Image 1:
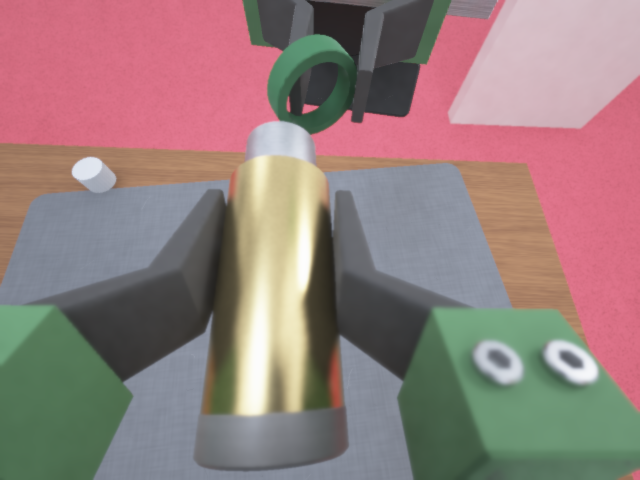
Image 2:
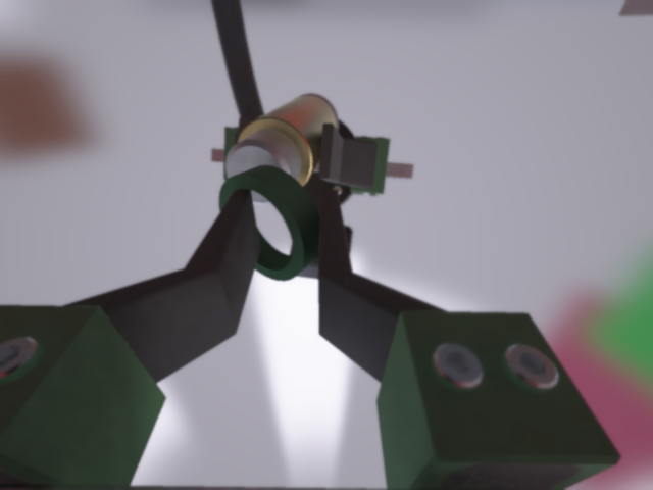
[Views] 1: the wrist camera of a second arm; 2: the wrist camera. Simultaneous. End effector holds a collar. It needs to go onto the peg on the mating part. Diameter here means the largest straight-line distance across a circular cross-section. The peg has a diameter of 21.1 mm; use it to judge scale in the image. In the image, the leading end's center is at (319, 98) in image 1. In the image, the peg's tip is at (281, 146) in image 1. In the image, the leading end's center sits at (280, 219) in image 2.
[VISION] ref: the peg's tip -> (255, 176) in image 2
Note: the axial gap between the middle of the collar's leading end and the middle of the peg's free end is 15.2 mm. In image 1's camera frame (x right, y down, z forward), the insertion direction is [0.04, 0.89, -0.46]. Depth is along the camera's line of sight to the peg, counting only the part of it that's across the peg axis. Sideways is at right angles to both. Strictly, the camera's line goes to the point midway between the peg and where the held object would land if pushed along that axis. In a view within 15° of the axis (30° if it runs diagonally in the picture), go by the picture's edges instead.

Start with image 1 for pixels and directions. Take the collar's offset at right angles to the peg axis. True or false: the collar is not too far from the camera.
True

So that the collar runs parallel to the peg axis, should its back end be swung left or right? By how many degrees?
right, 25°

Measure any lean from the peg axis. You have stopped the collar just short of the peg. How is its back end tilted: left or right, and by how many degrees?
Left, 25°
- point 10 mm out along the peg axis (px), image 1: (282, 123)
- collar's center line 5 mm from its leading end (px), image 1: (312, 88)
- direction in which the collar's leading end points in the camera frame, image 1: [0.46, 0.80, -0.38]
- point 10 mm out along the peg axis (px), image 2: (242, 188)
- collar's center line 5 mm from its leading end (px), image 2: (266, 227)
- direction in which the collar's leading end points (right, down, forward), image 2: [0.58, -0.46, 0.67]
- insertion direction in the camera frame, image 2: [0.18, -0.55, 0.82]
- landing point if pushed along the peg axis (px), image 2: (295, 195)
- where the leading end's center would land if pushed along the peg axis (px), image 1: (321, 132)

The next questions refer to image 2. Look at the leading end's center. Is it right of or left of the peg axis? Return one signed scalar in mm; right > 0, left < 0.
13
